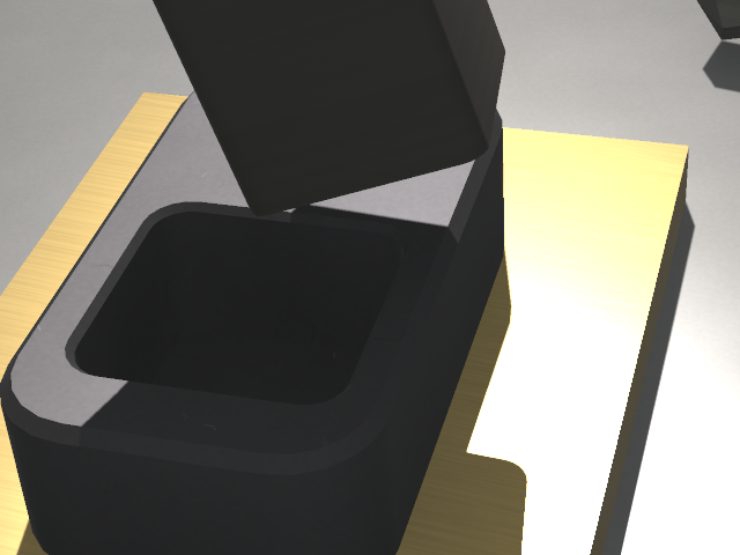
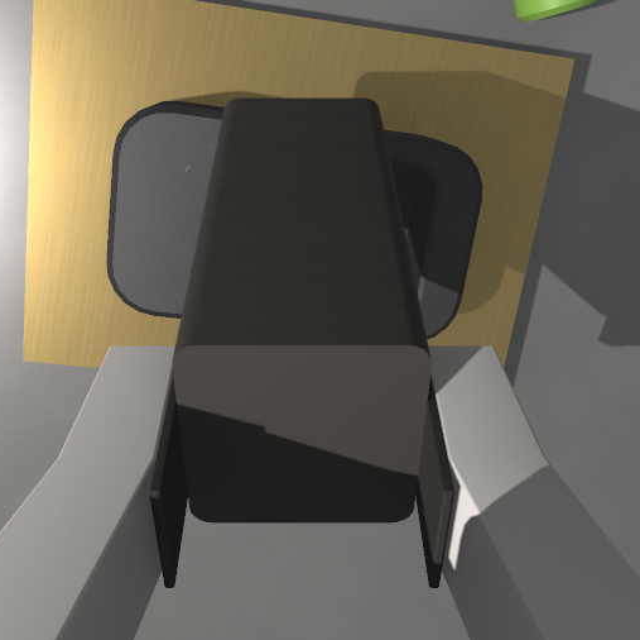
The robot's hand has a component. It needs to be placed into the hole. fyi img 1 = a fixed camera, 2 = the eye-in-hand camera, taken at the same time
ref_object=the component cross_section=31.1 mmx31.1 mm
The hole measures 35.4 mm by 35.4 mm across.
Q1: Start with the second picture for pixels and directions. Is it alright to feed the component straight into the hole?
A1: No. Tilt the component's rear end 4 deg right and 18 deg up in the image, pivoting on its tip. Roll it 9 deg clockwise, as seen from its rear end. Move the component 13.8 mm right and 17.1 mm down in the image. Then slide it straight in.
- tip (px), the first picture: (381, 128)
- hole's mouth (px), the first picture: (242, 295)
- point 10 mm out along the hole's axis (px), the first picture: (234, 231)
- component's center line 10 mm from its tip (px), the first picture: (353, 59)
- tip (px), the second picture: (301, 171)
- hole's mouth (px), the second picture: (354, 236)
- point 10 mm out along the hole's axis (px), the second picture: (360, 245)
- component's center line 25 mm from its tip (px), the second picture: (301, 230)
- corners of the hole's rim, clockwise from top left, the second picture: (290, 149), (441, 170), (414, 316), (271, 300)
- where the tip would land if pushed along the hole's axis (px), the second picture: (296, 163)
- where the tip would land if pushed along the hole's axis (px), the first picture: (388, 235)
